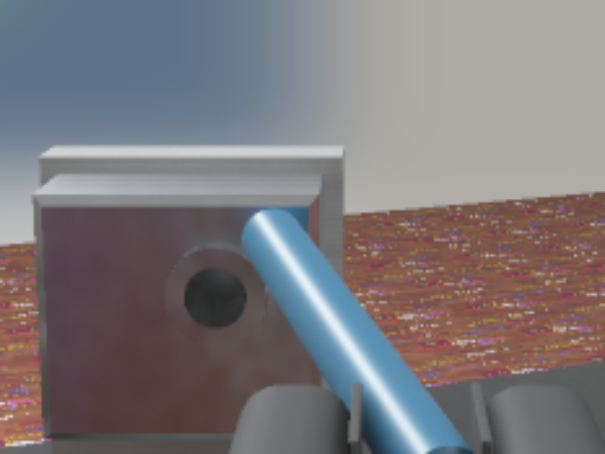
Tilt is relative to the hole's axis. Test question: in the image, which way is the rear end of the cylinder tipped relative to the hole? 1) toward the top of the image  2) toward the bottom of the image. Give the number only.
2
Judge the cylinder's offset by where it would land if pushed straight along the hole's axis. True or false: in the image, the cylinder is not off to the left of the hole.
True
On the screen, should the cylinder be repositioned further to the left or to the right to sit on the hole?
It should be repositioned further to the left.
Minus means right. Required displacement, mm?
8.1 mm
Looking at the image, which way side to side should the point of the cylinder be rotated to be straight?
Right
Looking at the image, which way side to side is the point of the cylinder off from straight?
Left
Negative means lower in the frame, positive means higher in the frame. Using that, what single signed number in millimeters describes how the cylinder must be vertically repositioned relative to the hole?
-9.6 mm
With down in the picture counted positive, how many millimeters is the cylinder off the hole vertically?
-9.6 mm
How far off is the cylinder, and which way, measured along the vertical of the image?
9.6 mm toward the top
